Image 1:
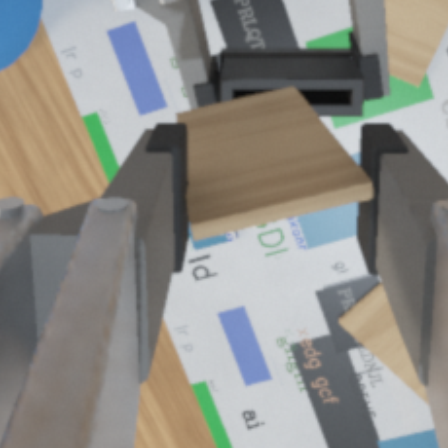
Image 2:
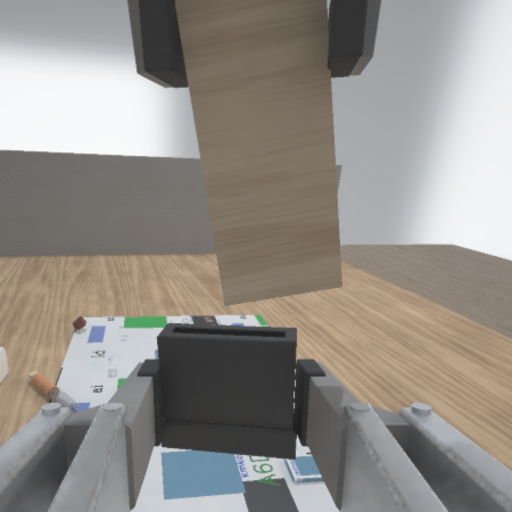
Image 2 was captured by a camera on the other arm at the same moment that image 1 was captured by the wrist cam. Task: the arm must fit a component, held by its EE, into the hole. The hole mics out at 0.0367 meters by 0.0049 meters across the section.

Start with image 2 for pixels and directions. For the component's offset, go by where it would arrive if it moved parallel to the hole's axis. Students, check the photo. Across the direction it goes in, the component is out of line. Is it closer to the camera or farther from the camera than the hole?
Closer
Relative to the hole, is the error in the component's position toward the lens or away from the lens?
Toward the lens
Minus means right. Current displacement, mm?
-16.9 mm
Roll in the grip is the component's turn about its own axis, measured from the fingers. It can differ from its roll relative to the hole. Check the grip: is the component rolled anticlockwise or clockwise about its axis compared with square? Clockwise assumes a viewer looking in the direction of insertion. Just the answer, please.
Anticlockwise
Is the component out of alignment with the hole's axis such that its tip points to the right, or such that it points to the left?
Right
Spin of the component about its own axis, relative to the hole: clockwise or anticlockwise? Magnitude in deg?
Anticlockwise, 11°
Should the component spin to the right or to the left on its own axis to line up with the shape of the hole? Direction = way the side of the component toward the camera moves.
Left
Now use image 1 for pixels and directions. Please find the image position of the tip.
(236, 104)
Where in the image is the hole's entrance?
(292, 97)
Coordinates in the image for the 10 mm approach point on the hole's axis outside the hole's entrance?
(294, 106)
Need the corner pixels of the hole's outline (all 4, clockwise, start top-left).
(232, 89), (352, 89), (351, 105), (232, 105)
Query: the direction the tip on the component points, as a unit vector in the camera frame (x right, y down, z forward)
[-0.11, -0.23, 0.97]
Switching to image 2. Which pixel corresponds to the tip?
(282, 295)
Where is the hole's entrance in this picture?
(227, 331)
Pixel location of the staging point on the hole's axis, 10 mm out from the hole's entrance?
(227, 302)
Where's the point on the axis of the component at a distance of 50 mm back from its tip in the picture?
(261, 109)
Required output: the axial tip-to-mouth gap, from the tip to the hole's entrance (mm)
13.0 mm
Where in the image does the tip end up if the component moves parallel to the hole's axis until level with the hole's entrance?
(280, 335)
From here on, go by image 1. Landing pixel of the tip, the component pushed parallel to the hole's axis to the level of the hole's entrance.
(236, 93)
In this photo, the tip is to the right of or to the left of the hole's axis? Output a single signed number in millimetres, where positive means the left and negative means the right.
+17.1
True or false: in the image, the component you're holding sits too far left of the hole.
True
